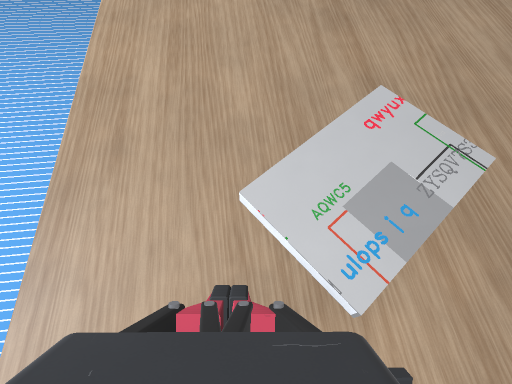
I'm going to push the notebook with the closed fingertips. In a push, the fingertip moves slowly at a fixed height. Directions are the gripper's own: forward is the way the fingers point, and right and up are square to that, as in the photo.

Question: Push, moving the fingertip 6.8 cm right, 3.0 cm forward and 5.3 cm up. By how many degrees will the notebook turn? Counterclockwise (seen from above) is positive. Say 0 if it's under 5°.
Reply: 0

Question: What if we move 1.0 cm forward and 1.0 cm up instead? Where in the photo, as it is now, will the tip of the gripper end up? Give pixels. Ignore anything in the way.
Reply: [232, 280]

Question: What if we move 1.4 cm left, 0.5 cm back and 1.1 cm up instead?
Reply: [203, 287]
